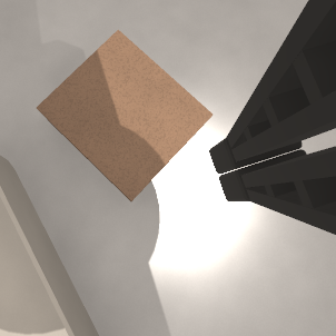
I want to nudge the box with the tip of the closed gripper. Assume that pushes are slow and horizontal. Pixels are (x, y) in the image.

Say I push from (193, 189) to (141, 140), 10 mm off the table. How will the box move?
It slides along with almost no turn.
